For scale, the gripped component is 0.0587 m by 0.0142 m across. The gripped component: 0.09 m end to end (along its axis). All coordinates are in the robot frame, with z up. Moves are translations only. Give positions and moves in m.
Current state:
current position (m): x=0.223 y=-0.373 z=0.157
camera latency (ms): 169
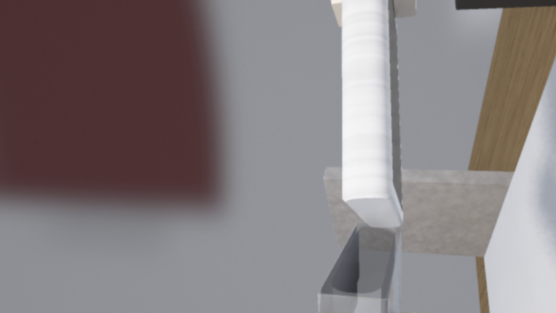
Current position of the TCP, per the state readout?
x=0.223 y=-0.373 z=0.157
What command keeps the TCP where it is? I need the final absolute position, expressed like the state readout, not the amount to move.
x=0.223 y=-0.373 z=0.157
